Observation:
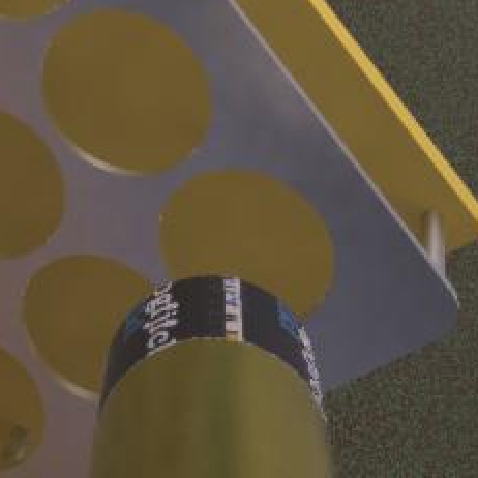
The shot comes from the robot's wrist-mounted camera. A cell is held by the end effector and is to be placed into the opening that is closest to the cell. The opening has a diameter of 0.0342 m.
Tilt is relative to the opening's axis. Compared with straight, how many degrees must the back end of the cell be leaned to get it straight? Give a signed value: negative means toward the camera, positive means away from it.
+14.4°

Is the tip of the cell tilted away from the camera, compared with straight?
Yes

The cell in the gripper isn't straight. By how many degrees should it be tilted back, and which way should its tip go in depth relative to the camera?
14.4°, tip toward the camera

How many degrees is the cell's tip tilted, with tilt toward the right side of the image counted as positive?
-9.8°

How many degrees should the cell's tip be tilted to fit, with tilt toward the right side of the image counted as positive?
9.8°

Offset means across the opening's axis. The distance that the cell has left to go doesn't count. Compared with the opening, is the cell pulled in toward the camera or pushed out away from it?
Pulled in

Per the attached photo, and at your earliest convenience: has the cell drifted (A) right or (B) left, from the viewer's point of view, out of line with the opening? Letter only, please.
A

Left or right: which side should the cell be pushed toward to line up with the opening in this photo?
left
